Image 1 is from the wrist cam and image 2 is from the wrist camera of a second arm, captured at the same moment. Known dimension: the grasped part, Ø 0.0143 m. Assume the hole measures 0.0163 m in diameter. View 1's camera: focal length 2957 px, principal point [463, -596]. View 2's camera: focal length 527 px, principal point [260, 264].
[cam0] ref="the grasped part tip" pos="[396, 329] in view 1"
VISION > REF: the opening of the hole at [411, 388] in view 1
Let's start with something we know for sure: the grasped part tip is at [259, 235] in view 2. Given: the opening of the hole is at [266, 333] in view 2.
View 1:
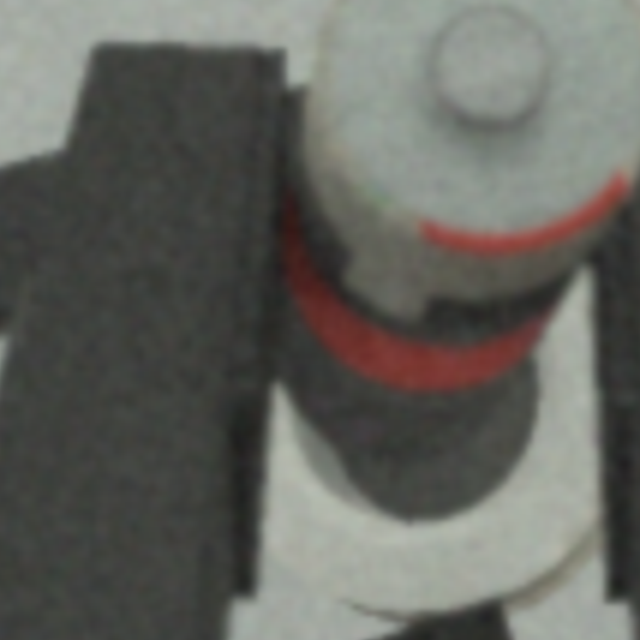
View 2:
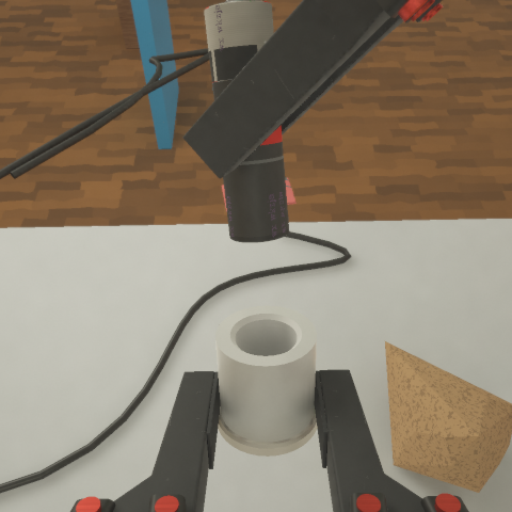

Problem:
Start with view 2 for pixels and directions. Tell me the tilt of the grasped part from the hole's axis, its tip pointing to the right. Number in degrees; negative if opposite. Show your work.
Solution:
Tip at [259, 235]
30 mm back along its center line: [247, 104]
If it were straight, that would be at [256, 107]
The difference has a component of 9.9 px to the left
At about 4.61 px/mm, that's 9.9 / 4.61 = 2.1 mm
Its back end leans asin(2.1 / 30) = 4° that way, so its tip points to the right
Final answer: 4
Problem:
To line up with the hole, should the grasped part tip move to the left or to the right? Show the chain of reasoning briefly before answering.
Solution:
Tip at [259, 235], hole at [266, 333]
Gap along the axis ≈ 27.4 mm
Pushed straight in, it lands at [261, 329]
Its miss has a component of 4.1 px to the left
Scale that way ≈ 3.81 px/mm
Offset = 4.1 / 3.81 = 1.1 mm
Final answer: Right
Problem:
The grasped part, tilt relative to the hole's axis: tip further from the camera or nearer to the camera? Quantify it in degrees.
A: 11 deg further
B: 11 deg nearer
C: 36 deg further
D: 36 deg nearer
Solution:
B
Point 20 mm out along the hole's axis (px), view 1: [383, 369]
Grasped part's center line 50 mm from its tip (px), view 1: [489, 72]
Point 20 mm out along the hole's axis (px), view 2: [264, 266]
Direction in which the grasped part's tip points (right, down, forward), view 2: [0.09, 0.95, 0.30]
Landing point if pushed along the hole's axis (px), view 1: [433, 361]
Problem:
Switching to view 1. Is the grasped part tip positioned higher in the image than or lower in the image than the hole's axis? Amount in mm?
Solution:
Higher, 1.6 mm
